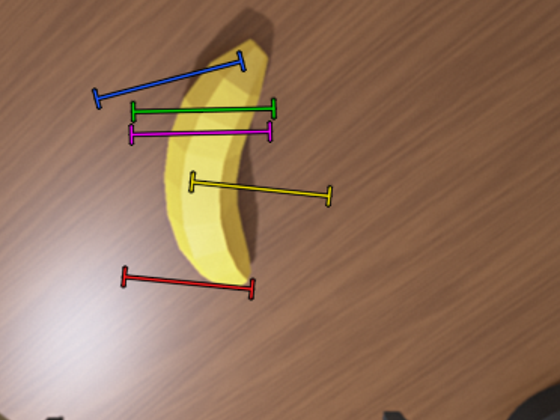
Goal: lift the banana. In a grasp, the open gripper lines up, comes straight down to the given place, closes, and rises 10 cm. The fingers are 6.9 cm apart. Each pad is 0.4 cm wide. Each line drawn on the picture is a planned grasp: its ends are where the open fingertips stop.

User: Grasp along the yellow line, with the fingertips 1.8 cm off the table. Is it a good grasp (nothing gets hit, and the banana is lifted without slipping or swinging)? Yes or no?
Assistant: No
